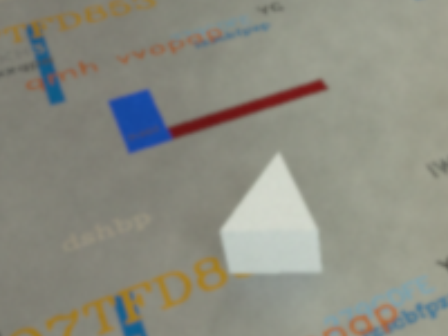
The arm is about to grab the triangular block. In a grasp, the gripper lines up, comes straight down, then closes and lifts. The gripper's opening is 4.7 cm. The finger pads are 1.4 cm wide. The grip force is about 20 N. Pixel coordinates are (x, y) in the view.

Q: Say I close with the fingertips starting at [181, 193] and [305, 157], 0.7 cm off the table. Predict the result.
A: The fingers miss it, and close on air.
